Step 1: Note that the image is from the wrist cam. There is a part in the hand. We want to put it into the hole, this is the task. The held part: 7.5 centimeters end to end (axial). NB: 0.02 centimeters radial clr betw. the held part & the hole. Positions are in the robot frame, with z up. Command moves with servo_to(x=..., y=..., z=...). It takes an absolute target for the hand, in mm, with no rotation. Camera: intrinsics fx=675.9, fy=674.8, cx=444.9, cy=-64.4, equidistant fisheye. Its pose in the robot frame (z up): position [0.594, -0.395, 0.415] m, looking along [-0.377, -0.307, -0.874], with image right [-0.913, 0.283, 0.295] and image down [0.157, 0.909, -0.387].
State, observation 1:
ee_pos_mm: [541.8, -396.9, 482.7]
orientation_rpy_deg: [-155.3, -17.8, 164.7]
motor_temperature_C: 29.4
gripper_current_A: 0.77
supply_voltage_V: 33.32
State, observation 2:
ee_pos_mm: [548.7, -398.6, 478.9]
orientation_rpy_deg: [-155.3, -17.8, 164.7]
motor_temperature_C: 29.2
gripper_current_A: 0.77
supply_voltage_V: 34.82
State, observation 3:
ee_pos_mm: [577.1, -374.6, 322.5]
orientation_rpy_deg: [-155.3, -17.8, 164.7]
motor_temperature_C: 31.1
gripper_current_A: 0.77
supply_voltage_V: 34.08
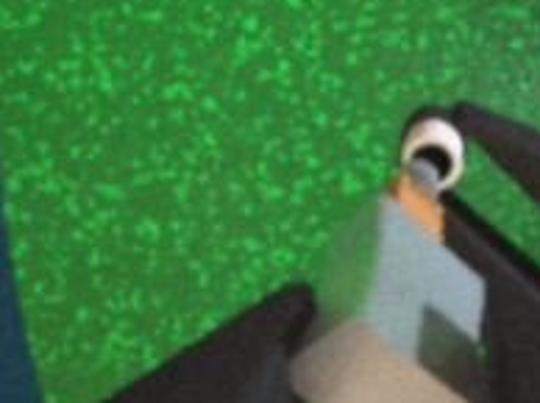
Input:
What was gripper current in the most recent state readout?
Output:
0.77 A
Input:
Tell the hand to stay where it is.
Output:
servo_to(x=577.1, y=-374.6, z=322.5)
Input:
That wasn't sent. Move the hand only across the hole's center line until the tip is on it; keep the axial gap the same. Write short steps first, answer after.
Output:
Now at [577.1, -374.6, 322.5]
Move by [-3.1, -1.0, 1.7]
x: 577.1 - 3.1 = 574.0
y: -374.6 - 1.0 = -375.6
z: 322.5 + 1.7 = 324.2
=> servo_to(x=574.0, y=-375.6, z=324.2)
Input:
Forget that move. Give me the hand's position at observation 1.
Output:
[541.8, -396.9, 482.7]
